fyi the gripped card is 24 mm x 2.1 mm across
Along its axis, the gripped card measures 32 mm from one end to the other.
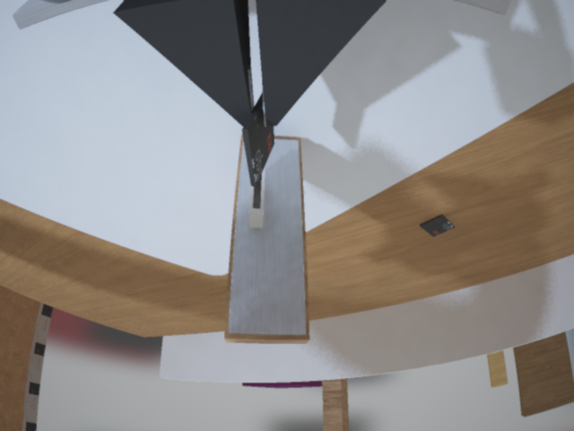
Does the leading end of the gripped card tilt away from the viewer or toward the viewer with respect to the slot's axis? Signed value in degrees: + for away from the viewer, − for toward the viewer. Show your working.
If it were straight, the gripped card would be seen about 41° from end-on
It's seen about 39° from end-on
Its back end leans 41 - 39 = 2° toward the viewer, so its leading end points away from the viewer
Final answer: 2
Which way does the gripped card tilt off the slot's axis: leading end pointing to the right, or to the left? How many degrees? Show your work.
Leading end at (263, 164)
30 mm back along its center line: (258, 109)
If it were straight, that would be at (266, 106)
The difference has a component of 8.0 px to the left
At about 2.93 px/mm, that's 8.0 / 2.93 = 2.7 mm
Its back end leans asin(2.7 / 30) = 5° that way, so its leading end points to the right
Final answer: 5° right
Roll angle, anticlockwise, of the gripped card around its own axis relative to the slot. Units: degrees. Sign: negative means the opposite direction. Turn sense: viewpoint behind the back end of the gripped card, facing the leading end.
-17
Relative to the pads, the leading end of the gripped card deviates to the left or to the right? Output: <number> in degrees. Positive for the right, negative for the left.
1
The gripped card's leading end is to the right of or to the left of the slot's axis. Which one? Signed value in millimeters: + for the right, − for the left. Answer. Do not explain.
2.2
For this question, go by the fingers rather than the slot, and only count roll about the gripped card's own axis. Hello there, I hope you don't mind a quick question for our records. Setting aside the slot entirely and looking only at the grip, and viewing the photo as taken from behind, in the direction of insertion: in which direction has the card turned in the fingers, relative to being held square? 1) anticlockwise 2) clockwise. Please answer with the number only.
2
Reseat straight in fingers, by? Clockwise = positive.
-17°
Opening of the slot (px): (257, 184)
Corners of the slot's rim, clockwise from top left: (255, 163), (262, 163), (260, 208), (252, 208)
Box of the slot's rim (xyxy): [252, 163, 262, 208]
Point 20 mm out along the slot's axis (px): (258, 154)
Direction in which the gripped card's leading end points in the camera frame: [0.02, 0.47, 0.88]
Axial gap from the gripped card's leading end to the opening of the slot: 14.3 mm
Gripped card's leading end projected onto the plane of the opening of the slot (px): (262, 185)
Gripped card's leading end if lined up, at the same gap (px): (258, 163)
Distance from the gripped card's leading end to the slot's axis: 2.2 mm
